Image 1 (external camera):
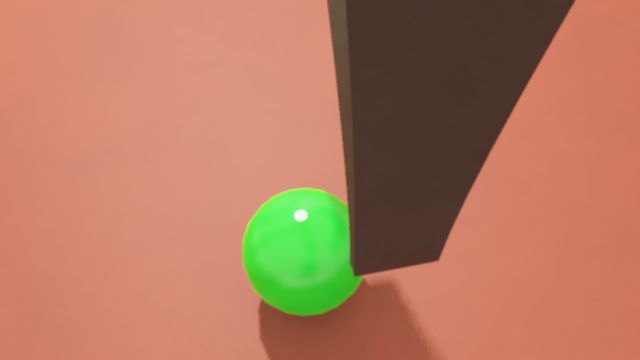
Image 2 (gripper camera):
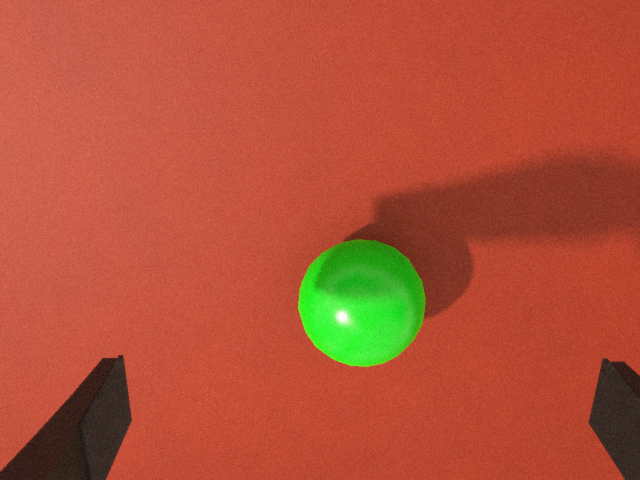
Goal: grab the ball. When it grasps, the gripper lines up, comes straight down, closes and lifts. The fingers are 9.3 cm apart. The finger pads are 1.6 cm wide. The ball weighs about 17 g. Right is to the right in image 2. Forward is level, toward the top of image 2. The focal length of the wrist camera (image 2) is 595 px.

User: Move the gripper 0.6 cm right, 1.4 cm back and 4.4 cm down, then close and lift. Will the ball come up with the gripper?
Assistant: No

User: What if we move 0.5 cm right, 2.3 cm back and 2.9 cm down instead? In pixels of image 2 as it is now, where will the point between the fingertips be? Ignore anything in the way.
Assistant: (372, 395)

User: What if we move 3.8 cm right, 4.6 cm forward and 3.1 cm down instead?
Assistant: (530, 128)

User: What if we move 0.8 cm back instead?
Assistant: (361, 420)

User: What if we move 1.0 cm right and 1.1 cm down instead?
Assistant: (406, 358)

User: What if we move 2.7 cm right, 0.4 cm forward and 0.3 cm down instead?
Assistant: (495, 362)

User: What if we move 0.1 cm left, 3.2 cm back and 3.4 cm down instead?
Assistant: (346, 411)

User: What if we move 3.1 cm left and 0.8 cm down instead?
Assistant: (212, 366)

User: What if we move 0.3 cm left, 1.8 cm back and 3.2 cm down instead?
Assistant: (340, 372)
